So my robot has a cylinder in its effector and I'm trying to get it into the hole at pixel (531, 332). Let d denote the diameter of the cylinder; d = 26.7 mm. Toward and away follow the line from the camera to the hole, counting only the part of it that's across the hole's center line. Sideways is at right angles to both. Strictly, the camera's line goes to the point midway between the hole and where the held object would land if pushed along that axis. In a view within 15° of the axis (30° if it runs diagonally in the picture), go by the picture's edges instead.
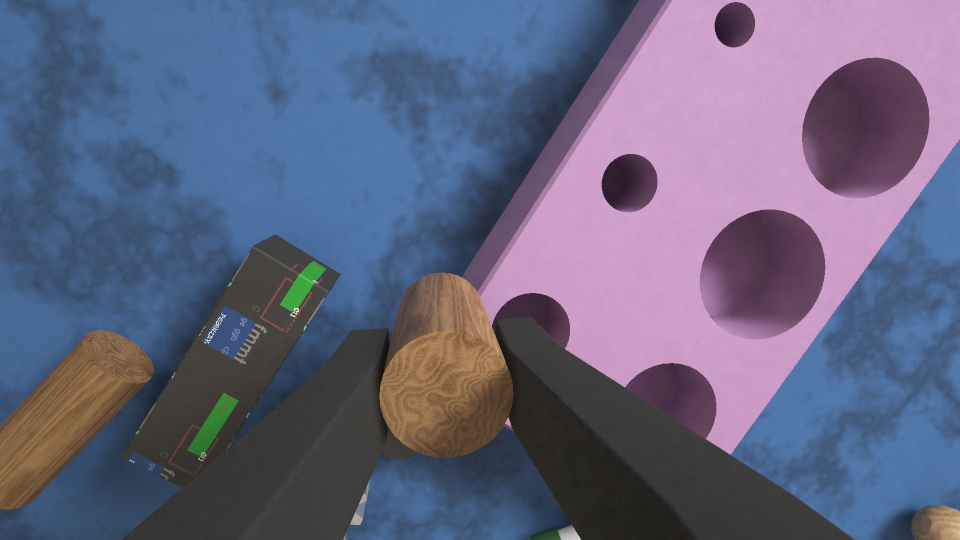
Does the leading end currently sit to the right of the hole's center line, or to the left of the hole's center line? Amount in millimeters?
left, 24.5 mm
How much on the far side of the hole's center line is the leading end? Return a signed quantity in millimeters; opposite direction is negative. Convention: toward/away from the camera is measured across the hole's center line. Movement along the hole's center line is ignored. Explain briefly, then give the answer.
Leading end at (441, 314), hole at (531, 332)
Gap along the axis ≈ 10.2 mm
Pushed straight in, it lands at (440, 306)
Its miss has a component of 60.0 px nearer to the camera
Scale that way ≈ 2.86 px/mm
Offset = 60.0 / 2.86 = 21.0 mm
=> -21.0
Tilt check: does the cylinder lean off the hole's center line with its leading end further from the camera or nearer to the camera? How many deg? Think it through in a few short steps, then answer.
If it were straight, the cylinder would be seen about 15° from end-on
It's seen about 14° from end-on
Its back end leans 15 - 14 = 1° nearer to the camera, so its leading end points further from the camera
=> further, 1°
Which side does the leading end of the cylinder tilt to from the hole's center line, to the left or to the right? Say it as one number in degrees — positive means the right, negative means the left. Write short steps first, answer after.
Leading end at (441, 314)
50 mm back along its center line: (445, 368)
If it were straight, that would be at (450, 372)
The difference has a component of 3.2 px to the left
At about 4.42 px/mm, that's 3.2 / 4.42 = 0.7 mm
Its back end leans asin(0.7 / 50) = 1° that way, so its leading end points to the right
=> 1
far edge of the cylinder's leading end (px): (458, 351)
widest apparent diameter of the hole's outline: 80 px
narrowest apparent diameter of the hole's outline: 75 px
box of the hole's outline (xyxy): [491, 293, 570, 369]
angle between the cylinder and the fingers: 0°
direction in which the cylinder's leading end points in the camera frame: [-0.08, -0.17, 0.98]
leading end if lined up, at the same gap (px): (537, 341)
